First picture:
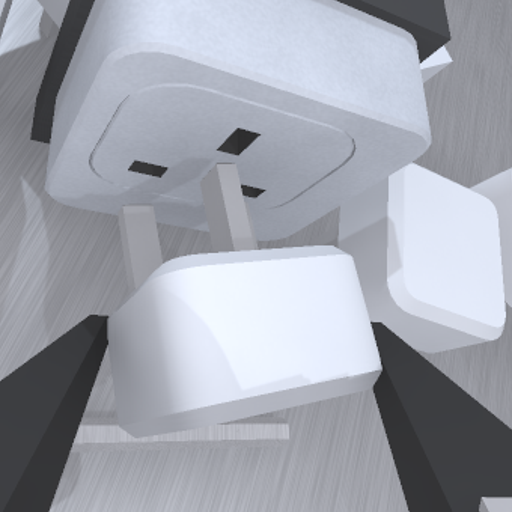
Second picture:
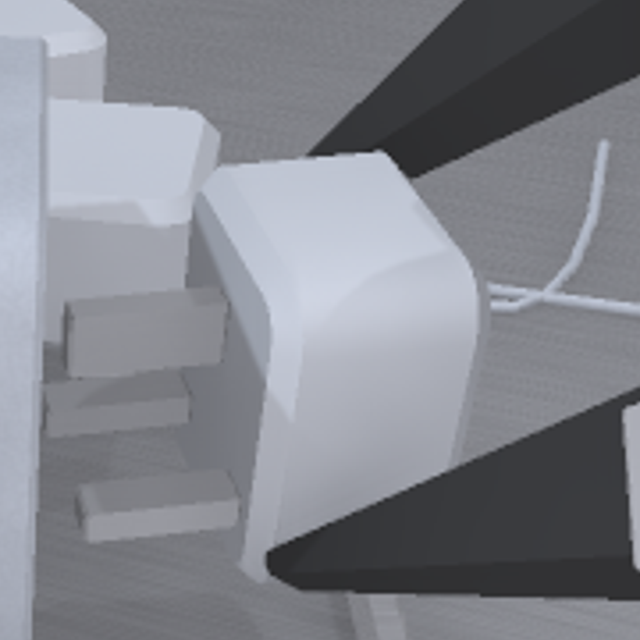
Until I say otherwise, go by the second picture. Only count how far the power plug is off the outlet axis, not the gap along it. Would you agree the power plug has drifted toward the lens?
No
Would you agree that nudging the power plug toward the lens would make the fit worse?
No
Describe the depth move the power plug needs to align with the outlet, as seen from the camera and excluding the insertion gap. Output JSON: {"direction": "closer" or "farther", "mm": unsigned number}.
{"direction": "closer", "mm": 3}
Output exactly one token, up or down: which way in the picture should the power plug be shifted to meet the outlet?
up
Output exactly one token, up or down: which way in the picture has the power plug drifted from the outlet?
down
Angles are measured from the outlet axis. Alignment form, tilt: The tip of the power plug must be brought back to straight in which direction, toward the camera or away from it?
The tip must be brought back 10° away from the camera.
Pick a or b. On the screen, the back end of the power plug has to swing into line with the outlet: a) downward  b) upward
a
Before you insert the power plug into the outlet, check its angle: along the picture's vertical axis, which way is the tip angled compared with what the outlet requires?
Down
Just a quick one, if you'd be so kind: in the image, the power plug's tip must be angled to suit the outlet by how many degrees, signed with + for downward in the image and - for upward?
-7°
